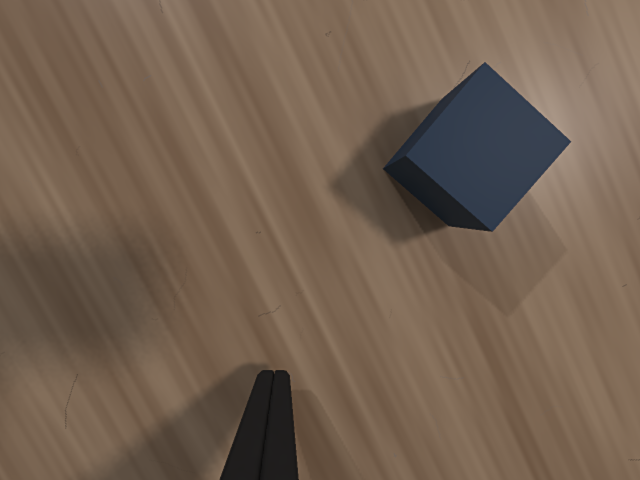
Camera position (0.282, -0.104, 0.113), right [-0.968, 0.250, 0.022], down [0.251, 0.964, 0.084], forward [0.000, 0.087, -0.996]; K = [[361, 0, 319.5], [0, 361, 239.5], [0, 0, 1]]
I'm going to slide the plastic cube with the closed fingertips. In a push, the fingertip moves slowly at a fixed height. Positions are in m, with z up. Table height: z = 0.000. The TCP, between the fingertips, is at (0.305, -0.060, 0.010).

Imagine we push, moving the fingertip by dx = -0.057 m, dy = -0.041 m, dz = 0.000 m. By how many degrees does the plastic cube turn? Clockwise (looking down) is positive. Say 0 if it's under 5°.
0

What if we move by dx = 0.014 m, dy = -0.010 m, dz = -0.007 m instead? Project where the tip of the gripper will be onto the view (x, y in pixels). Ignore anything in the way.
(224, 343)
